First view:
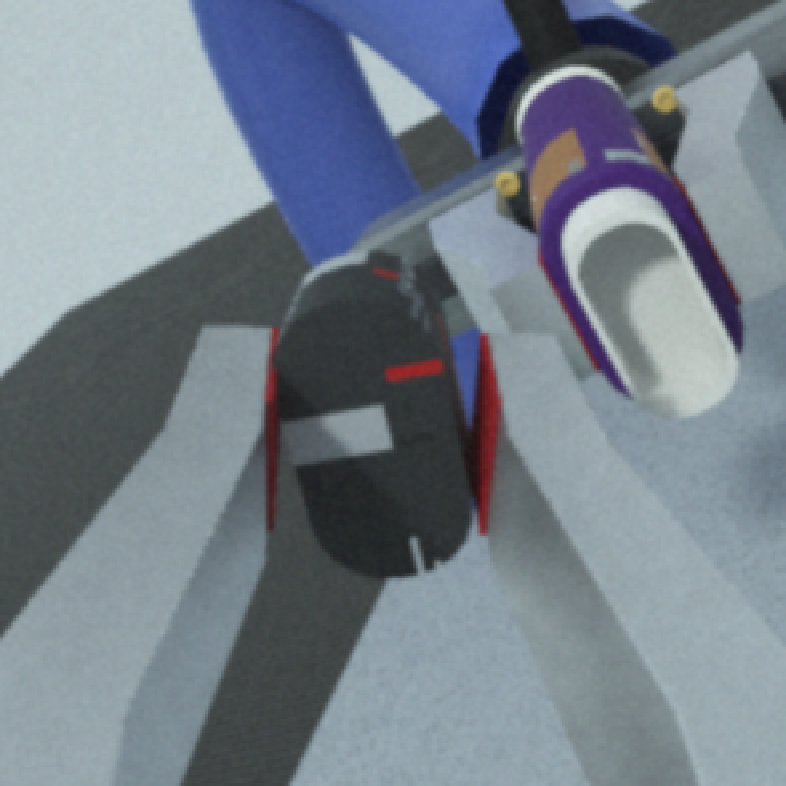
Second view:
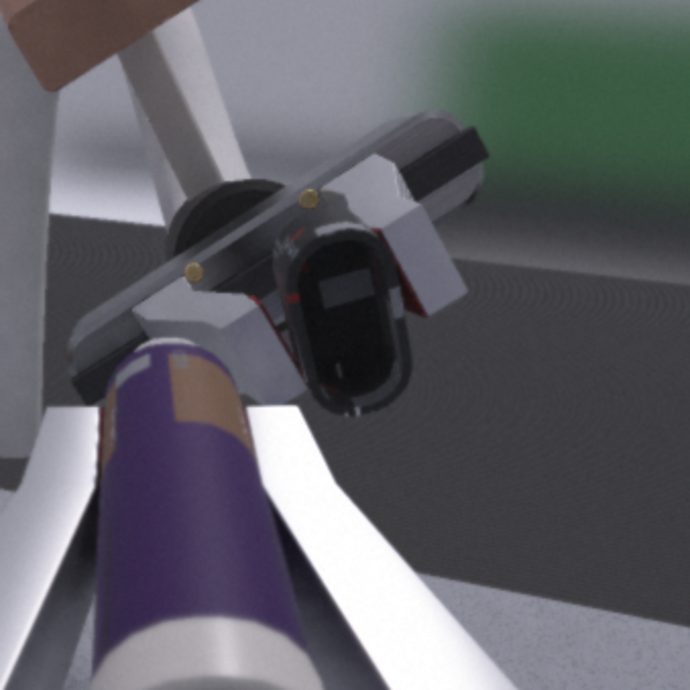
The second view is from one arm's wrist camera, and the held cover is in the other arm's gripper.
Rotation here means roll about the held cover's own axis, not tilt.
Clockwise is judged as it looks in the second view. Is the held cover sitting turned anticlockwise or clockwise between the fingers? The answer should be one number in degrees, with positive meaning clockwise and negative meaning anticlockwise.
15
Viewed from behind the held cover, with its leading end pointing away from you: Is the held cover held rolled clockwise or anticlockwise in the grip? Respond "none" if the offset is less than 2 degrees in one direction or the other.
anticlockwise
